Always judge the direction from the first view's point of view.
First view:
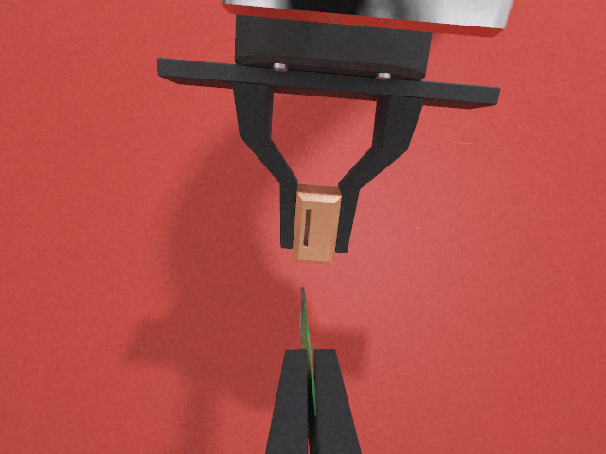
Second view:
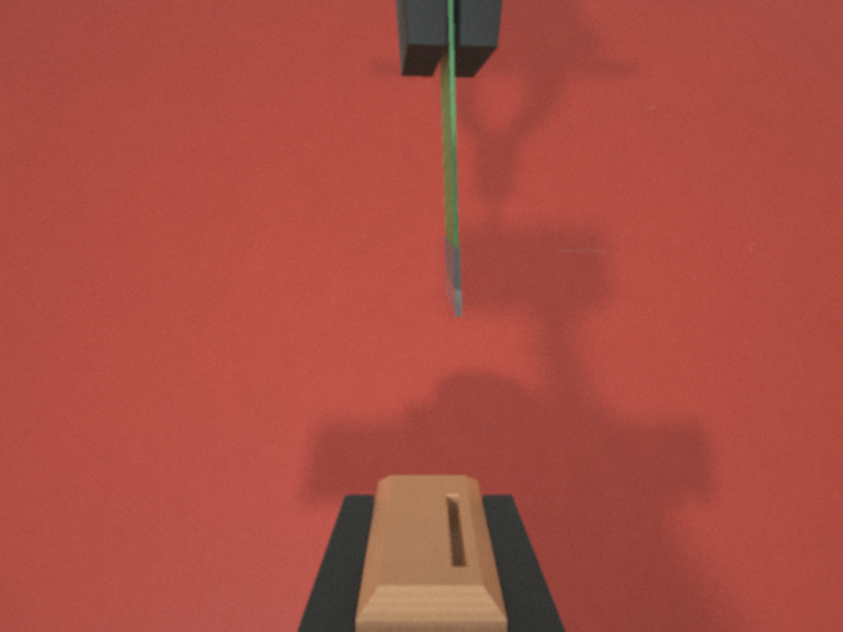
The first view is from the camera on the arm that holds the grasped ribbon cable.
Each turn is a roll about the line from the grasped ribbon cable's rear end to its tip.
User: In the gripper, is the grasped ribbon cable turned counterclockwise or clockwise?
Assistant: clockwise
